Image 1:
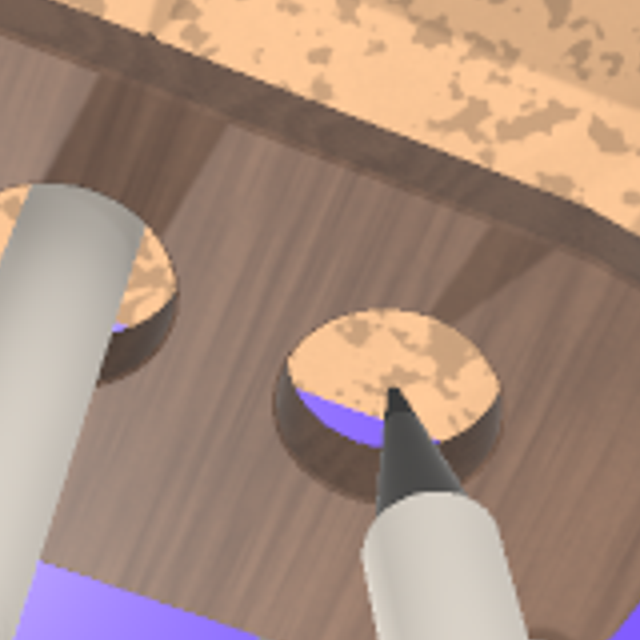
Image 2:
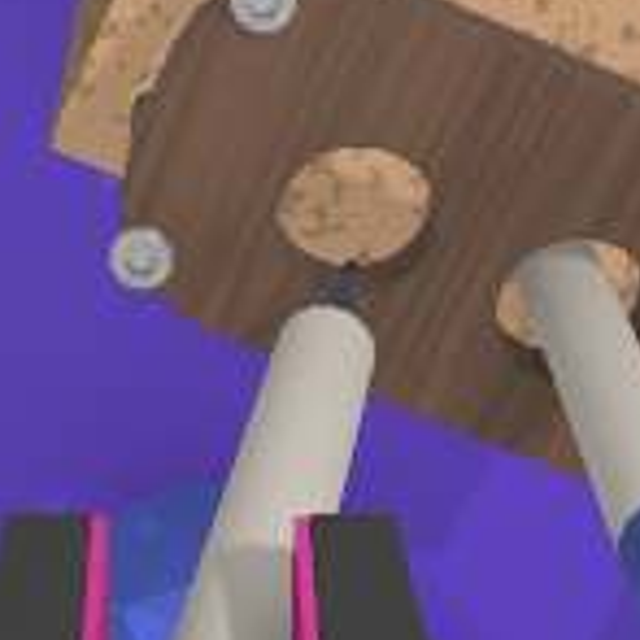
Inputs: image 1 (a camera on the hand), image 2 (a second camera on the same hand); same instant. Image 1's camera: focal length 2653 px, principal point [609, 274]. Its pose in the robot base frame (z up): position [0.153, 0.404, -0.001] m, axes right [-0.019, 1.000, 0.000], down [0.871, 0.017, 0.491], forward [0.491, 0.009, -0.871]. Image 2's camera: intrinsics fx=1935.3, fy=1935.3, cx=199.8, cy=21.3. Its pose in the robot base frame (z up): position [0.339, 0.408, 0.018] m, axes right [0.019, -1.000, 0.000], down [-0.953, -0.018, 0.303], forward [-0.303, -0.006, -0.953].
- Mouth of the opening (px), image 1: [389, 409]
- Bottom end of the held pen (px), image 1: [393, 390]
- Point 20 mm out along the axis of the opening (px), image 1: [367, 568]
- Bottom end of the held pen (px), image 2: [352, 263]
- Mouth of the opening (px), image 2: [357, 222]
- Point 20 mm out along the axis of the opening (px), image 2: [373, 308]
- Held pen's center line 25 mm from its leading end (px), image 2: [318, 376]
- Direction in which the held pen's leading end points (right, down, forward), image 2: [0.19, -0.29, 0.94]
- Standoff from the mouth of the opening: 2.7 mm
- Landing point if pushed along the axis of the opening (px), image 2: [350, 252]
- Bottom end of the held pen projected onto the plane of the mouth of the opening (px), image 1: [396, 371]
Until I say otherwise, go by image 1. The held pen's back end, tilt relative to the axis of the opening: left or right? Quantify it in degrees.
11° right
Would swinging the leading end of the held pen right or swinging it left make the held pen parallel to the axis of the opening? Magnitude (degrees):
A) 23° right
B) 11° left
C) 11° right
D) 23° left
C
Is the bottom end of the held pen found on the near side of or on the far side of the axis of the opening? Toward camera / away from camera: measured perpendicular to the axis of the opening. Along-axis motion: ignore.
Near side
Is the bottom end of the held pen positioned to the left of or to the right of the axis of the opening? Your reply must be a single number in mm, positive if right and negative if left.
0.1
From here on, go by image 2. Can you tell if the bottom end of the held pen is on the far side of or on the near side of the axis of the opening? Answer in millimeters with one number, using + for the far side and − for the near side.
3.1
